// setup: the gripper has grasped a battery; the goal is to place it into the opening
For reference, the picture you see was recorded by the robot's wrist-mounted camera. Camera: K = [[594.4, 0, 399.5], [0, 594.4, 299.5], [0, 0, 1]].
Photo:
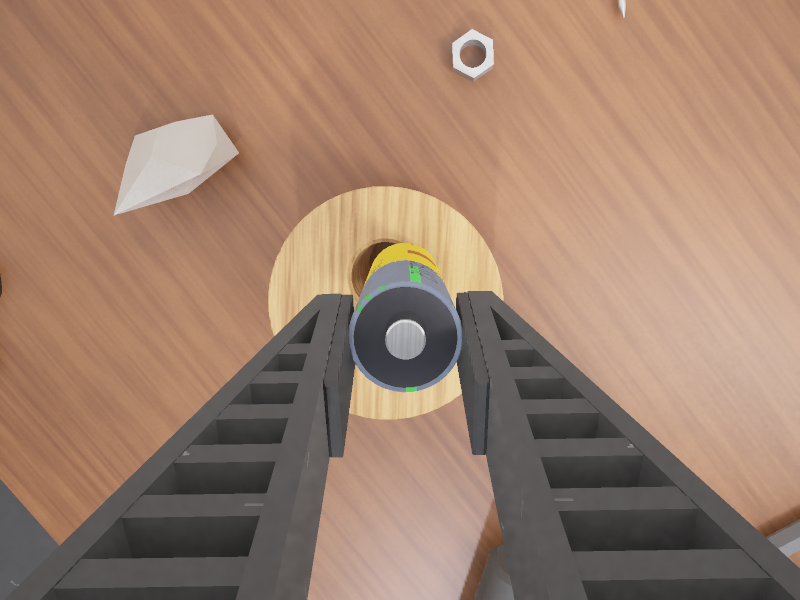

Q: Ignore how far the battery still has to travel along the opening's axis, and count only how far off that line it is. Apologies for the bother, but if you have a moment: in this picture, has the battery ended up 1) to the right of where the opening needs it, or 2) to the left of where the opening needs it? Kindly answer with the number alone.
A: 1
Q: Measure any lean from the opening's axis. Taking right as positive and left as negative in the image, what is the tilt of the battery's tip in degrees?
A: -4.1°
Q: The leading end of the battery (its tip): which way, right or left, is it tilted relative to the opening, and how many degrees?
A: Left, 4.1°
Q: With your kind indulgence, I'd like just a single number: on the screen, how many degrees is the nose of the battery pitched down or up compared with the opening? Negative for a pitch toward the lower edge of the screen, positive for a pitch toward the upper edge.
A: +1.6°
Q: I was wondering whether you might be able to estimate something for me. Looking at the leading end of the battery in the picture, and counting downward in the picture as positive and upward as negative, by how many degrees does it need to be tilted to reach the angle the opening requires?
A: +1.6°
